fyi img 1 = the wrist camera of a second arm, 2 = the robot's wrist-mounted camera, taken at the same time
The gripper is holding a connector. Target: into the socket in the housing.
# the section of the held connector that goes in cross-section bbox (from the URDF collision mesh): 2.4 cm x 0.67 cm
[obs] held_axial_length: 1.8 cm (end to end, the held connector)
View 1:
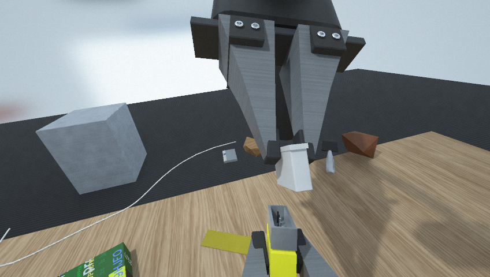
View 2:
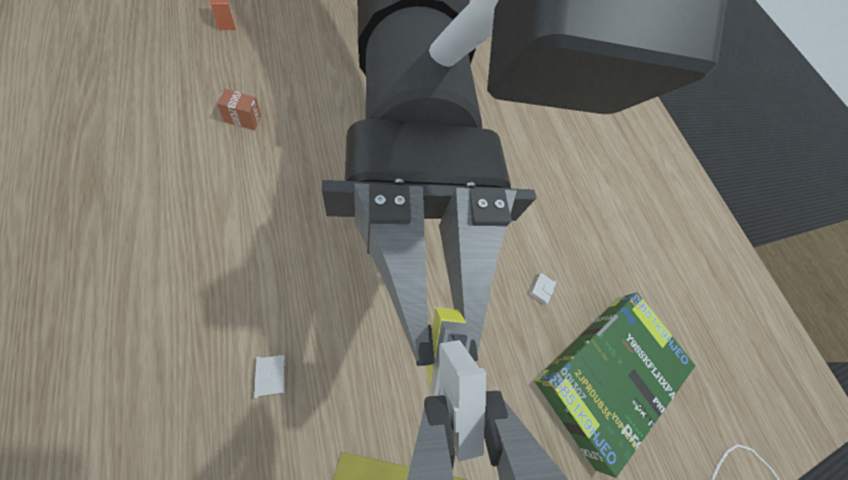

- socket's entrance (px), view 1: (280, 214)
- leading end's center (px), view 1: (292, 186)
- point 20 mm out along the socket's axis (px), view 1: (281, 170)
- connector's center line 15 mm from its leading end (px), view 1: (287, 152)
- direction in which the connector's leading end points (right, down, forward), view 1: [0.11, 0.99, -0.11]
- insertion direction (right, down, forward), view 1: [-0.03, 1.00, -0.04]
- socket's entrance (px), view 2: (452, 366)
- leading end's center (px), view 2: (449, 376)
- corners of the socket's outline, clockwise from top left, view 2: (448, 333), (467, 335), (456, 398), (437, 397)
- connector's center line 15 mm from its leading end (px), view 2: (468, 411)
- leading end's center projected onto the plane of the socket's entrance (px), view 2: (441, 354)
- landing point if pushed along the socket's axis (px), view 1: (291, 219)

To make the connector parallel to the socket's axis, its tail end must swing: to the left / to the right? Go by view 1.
right

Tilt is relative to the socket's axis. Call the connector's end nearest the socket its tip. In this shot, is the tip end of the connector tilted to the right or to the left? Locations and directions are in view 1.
It's tilted to the right.

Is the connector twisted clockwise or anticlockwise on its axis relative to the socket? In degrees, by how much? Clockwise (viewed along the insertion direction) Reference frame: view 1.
anticlockwise, 11°

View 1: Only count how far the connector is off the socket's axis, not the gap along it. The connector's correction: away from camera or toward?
Away from the camera.

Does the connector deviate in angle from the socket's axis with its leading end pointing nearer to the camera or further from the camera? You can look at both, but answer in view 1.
nearer

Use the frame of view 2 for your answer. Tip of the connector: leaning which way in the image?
Left

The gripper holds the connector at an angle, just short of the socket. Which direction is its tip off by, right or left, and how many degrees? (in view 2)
Left, 6 degrees
